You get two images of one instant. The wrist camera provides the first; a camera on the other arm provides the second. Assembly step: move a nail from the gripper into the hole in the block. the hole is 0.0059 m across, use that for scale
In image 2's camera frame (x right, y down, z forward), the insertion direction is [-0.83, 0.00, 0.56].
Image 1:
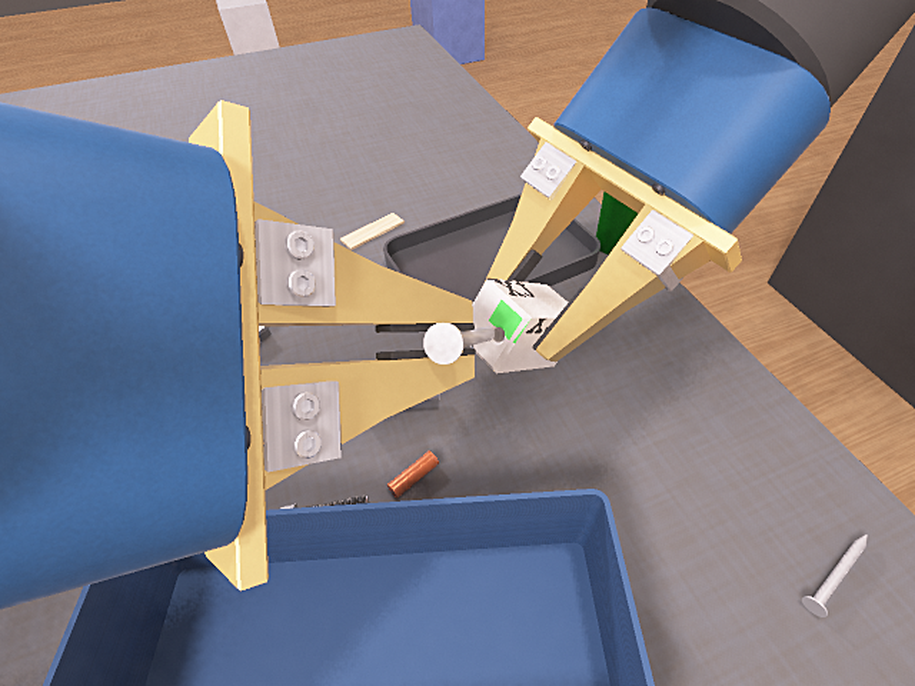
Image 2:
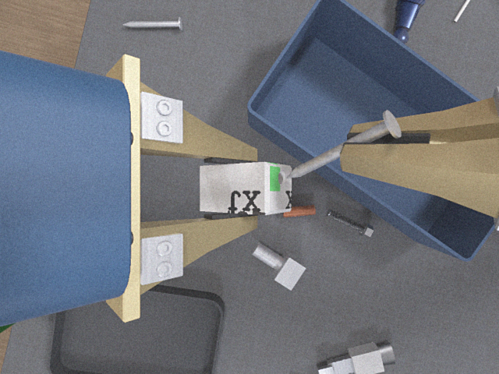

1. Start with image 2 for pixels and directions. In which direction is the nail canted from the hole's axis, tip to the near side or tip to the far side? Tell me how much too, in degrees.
far side, 12°
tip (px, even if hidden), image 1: (493, 332)
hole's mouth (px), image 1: (497, 334)
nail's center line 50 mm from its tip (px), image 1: (448, 342)
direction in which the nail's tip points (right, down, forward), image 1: [0.29, -0.08, 0.96]
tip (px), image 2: (286, 177)
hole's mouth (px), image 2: (281, 178)
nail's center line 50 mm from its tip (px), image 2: (381, 129)
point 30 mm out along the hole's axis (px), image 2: (339, 176)
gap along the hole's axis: 0.4 cm
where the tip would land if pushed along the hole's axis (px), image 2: (280, 177)
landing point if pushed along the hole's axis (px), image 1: (499, 332)
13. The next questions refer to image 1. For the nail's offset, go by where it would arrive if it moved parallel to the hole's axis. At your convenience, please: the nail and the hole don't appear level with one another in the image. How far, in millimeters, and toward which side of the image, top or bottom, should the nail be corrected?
Toward the bottom, 1 mm
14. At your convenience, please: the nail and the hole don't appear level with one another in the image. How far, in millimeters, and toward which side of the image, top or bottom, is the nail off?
Toward the top, 1 mm
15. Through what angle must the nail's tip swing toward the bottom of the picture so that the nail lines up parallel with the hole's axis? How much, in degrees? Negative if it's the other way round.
+3
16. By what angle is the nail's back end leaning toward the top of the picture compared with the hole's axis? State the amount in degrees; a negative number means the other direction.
-3
